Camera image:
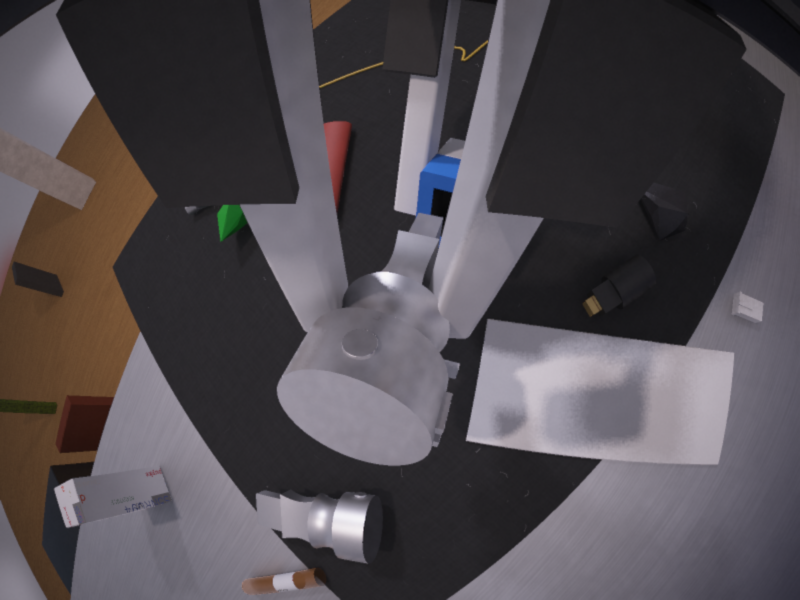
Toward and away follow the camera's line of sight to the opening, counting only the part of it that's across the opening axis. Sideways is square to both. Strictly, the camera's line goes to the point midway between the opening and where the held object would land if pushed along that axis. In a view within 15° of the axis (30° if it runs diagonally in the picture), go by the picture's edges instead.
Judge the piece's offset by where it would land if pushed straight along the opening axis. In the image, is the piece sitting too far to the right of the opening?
Yes
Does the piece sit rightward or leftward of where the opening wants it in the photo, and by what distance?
Rightward, 1 mm
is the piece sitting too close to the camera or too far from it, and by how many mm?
too close to the camera, 3 mm
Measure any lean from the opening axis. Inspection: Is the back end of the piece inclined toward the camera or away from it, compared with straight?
The back end is inclined 3° toward the camera.
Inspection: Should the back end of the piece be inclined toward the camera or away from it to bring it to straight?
The back end should be inclined 3° away from the camera.
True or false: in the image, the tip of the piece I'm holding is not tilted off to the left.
False
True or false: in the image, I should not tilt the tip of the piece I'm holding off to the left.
True
